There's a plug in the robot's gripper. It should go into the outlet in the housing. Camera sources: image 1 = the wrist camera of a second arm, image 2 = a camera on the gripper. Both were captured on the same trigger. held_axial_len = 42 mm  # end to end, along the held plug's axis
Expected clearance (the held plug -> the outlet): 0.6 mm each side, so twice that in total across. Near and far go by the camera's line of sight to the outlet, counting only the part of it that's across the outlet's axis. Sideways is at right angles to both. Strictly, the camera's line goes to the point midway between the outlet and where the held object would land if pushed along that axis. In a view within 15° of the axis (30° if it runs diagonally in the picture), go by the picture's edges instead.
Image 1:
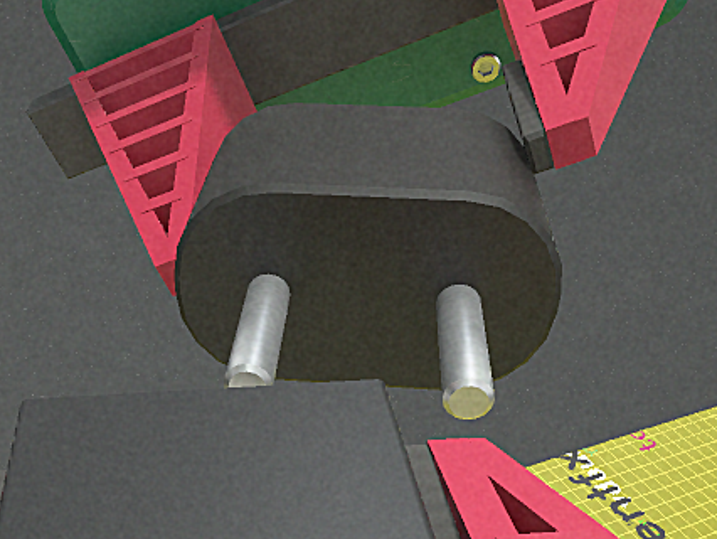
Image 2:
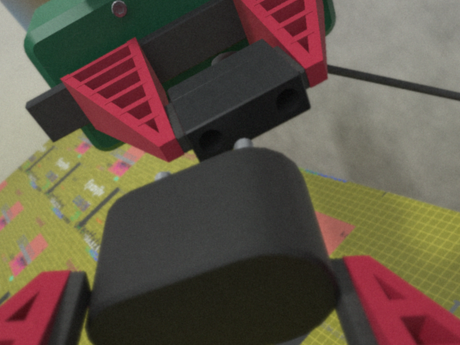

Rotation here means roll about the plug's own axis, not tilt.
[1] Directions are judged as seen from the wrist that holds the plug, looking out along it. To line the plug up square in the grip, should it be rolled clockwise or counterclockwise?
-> Clockwise

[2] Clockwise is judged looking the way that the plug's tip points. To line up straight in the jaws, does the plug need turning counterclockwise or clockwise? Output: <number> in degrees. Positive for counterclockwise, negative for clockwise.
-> -23.0

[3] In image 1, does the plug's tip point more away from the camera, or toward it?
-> Toward

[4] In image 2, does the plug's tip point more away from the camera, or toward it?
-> Away

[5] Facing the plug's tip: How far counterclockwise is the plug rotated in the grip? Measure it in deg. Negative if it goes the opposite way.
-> -23.0

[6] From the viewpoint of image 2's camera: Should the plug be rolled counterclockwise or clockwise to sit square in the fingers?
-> Clockwise
